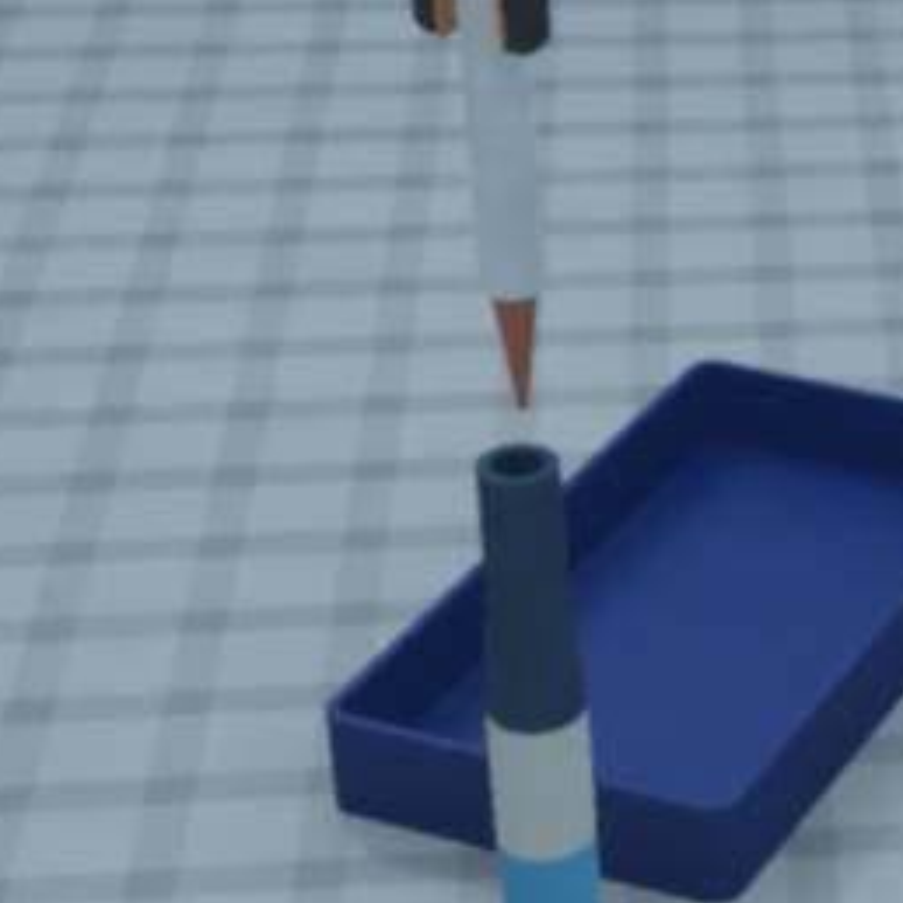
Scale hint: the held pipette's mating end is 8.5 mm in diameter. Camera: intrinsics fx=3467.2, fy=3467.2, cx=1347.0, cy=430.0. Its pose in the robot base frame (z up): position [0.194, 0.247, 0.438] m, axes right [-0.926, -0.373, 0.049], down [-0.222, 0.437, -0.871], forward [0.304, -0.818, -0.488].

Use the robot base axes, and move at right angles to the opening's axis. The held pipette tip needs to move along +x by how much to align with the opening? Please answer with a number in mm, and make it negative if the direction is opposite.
-0.1
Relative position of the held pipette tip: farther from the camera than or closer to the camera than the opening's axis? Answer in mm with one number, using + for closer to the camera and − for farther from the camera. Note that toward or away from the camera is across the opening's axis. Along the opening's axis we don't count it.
-2.4
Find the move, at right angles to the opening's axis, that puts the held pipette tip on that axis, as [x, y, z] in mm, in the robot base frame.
[-0.1, 3.0, 0.0]
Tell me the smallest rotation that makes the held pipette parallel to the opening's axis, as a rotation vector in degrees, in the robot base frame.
[0, 0, 0]
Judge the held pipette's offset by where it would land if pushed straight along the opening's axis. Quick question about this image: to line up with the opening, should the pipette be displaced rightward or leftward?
It should be displaced leftward.
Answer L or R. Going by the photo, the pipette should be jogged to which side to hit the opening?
L
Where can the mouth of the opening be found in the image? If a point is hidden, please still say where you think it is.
(517, 463)
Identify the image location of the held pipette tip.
(523, 408)
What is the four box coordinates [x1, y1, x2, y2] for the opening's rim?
[489, 450, 545, 477]
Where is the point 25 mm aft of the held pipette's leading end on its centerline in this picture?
(513, 282)
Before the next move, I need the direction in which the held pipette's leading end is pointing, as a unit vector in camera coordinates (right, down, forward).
[-0.05, 0.87, 0.49]
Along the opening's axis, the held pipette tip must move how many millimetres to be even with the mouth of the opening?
9.7 mm
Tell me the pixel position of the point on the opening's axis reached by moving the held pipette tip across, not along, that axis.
(513, 415)
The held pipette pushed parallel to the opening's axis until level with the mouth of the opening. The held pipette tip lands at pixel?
(526, 456)
